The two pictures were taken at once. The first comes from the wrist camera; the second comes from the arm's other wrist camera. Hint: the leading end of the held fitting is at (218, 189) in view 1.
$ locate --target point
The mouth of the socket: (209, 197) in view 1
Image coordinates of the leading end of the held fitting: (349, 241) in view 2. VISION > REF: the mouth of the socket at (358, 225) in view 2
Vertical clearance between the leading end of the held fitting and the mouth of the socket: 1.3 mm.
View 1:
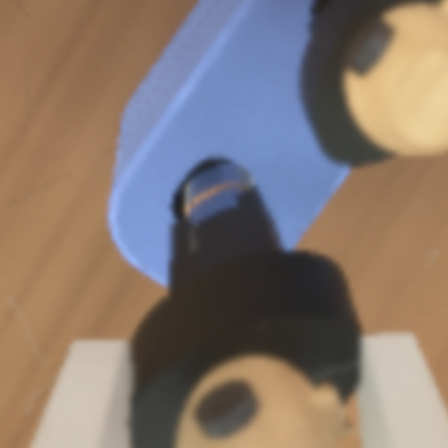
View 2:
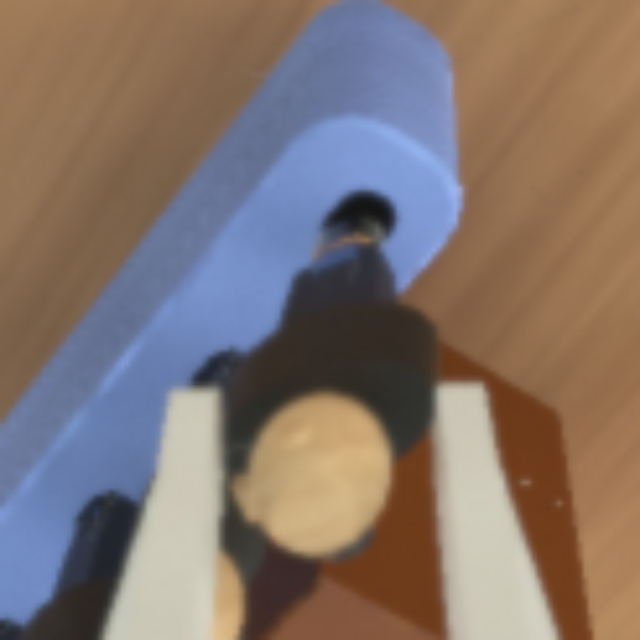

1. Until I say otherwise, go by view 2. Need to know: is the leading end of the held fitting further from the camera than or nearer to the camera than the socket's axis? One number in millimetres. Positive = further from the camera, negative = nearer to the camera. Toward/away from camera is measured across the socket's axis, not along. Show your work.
View 2: tip at (349, 241), socket at (358, 225)
View 1: tip at (218, 189), socket at (209, 197)
Let g be the gap along the axis, d the offset away from view 2's camera, and s the offset to the right in view 2
s ≈ -0.9 mm
In view 2 it looks 1.9 mm out along the axis: 0.49 g + 0.87 d = 1.9
In view 1 it looks -0.8 mm out along the axis: 0.31 g - 0.94 d - 0.12 s = -0.8
Solving: g = 1.4 mm, d = 1.4 mm
=> 1.4
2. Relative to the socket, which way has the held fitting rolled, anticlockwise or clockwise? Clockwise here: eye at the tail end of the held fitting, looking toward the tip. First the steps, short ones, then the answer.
Across its tip, its midline runs from (319, 253) to (379, 229)
Matched to the socket, that would run from (329, 265) to (369, 217)
So it's rolled about 29° clockwise
=> Clockwise
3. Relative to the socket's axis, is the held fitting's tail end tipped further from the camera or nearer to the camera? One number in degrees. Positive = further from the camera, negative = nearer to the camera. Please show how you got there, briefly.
If it were straight, the held fitting would be seen about 30° from end-on
It's seen about 24° from end-on
Its tail end leans 30 - 24 = 6° nearer to the camera, so its tip points further from the camera
=> -6
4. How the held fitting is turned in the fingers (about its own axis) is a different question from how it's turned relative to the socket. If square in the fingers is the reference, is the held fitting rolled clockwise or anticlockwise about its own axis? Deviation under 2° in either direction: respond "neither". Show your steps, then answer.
Across its tip, its midline runs from (319, 253) to (379, 229)
Square in the fingers, that would run from (316, 241) to (382, 242)
So it's rolled about 25° anticlockwise
=> Anticlockwise
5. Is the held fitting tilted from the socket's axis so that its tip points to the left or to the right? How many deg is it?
Right, 1°
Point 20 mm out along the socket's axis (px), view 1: (215, 261)
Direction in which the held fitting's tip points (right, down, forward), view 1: [-0.10, -0.33, 0.94]
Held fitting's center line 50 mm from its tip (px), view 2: (318, 486)
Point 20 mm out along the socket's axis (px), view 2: (352, 322)
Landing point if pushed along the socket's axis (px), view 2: (349, 235)
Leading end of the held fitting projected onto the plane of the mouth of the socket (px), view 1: (218, 185)
